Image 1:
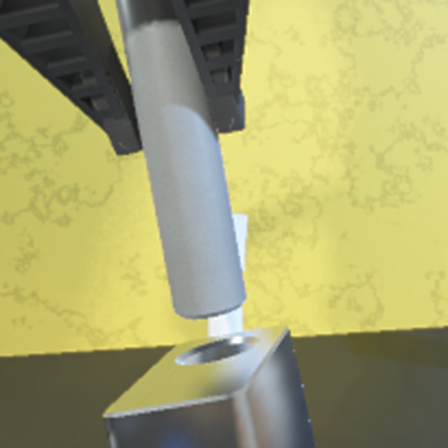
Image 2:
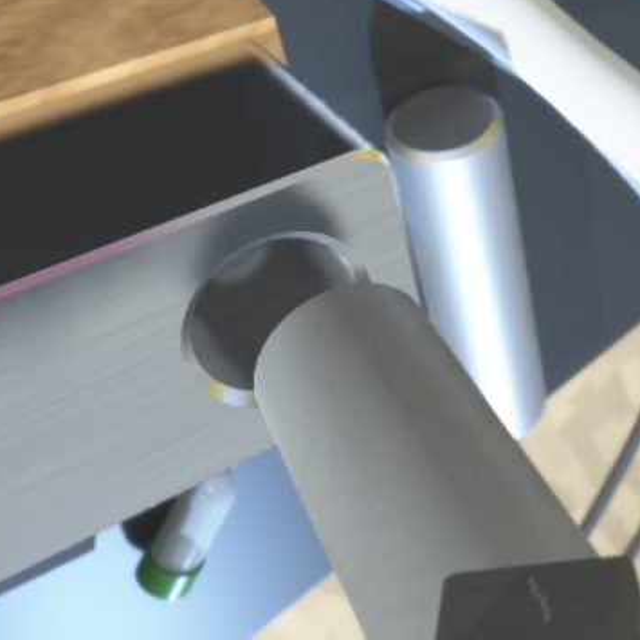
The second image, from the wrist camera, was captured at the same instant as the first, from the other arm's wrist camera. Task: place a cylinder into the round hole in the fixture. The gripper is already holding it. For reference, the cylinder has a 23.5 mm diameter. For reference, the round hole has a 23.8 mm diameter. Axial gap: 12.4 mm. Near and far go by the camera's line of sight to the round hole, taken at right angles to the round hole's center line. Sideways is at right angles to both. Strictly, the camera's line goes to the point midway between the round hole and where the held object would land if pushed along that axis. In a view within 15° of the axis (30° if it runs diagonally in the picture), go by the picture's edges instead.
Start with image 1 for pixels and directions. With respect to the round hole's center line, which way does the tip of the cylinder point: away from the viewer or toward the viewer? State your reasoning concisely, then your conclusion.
If it were straight, the cylinder would be seen about 79° from end-on
It's seen about 75° from end-on
Its tail end leans 79 - 75 = 4° toward the viewer, so its tip points away from the viewer
=> Away
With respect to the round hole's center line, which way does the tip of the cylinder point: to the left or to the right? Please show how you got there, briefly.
Tip at [211, 309]
50 mm back along its center line: [183, 155]
If it were straight, that would be at [176, 156]
The difference has a component of 6.8 px to the right
At about 3.25 px/mm, that's 6.8 / 3.25 = 2.1 mm
Its tail end leans asin(2.1 / 50) = 2° that way, so its tip points to the left
=> Left
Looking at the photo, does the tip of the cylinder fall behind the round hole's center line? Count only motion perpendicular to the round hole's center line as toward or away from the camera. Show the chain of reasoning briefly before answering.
Image 1: tip at [211, 309], round hole at [217, 350]
Image 2: tip at [340, 352], round hole at [281, 321]
Let g be the gap along the axis, d the offset away from image 1's camera, and s the offset to the right in image 1
s ≈ 0.9 mm
In image 1 it looks 12.9 mm out along the axis: 0.97 g + 0.23 d = 12.9
In image 2 it looks 3.8 mm across the axis (right is positive): 1.0 d + 0.08 s = 3.8
Solving: g = 12.4 mm, d = 3.7 mm
=> Yes
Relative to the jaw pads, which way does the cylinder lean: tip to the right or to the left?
Left
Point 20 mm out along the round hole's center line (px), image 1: [204, 289]
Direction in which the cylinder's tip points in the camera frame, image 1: [0.15, 0.98, 0.16]
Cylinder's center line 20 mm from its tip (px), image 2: [397, 450]
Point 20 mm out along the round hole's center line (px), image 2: [334, 398]
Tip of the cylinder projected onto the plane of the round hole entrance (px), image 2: [306, 307]
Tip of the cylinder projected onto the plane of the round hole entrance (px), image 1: [220, 346]
